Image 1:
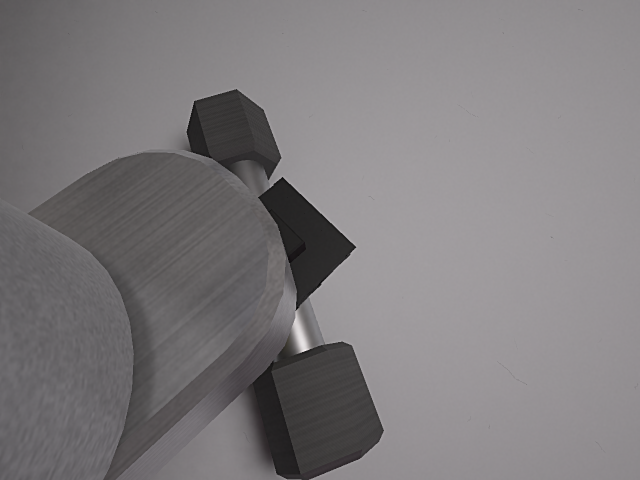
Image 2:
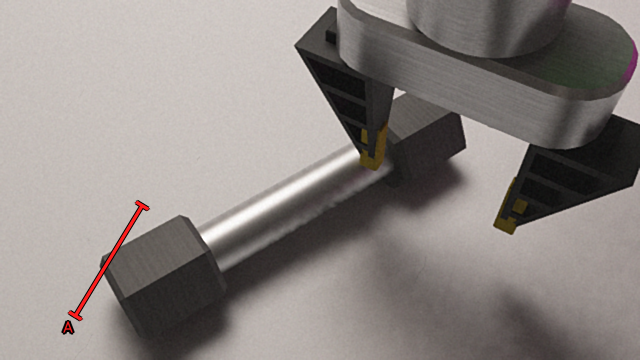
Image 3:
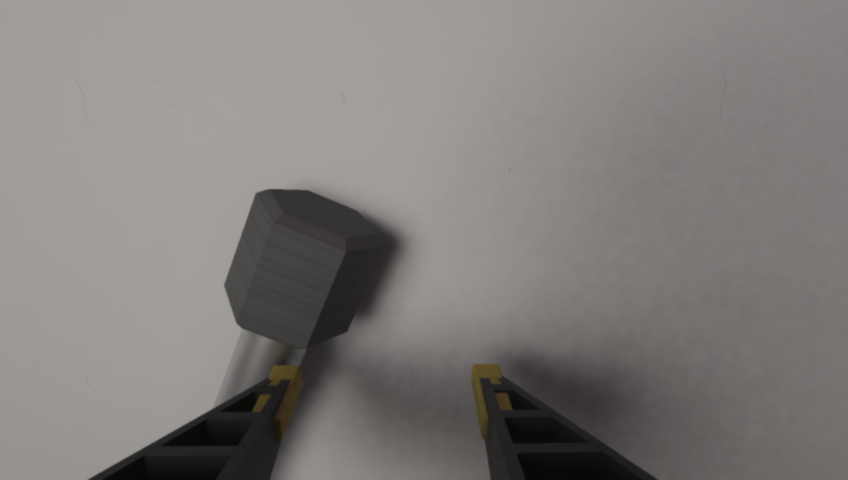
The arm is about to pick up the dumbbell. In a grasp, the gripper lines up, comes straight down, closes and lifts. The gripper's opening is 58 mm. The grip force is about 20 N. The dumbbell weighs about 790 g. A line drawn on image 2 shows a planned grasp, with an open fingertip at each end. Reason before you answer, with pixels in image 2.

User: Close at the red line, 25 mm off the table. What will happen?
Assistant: Open fingertips: (75, 315) and (142, 205)
Way in: clear.
The fingers overlap it by 10 mm from their tips.
They meet a corner or a slope.
That's too steep for friction to hold.
Answer: It slips out as the fingers close.
